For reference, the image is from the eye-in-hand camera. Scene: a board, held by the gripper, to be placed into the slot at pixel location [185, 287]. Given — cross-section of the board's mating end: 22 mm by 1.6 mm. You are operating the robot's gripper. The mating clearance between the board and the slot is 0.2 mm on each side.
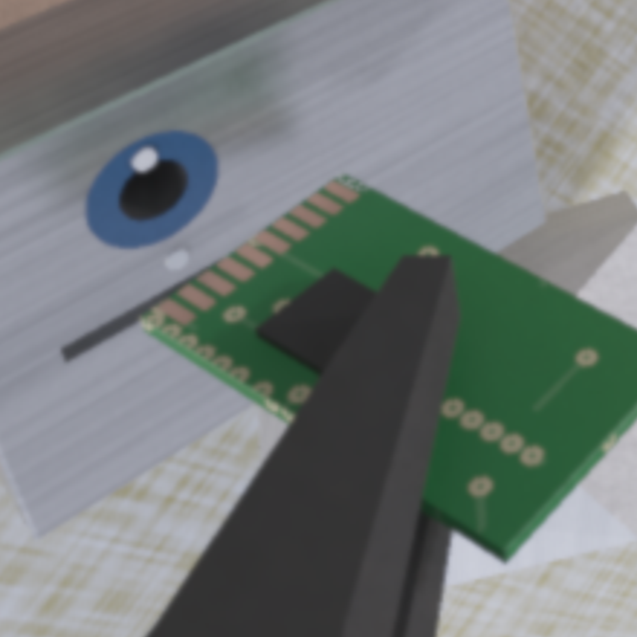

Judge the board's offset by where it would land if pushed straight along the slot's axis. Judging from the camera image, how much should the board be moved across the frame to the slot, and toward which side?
6.1 mm toward the left

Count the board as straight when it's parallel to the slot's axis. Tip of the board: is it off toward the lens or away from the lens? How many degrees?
Toward the lens, 6°

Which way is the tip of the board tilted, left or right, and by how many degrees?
Left, 14 degrees

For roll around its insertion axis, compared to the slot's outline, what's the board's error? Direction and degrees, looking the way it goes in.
Clockwise 4°

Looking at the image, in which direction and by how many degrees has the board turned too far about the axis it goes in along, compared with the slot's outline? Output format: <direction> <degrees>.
clockwise 4

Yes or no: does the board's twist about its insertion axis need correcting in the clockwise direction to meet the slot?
No

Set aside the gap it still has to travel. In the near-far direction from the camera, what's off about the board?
It's too near the camera.
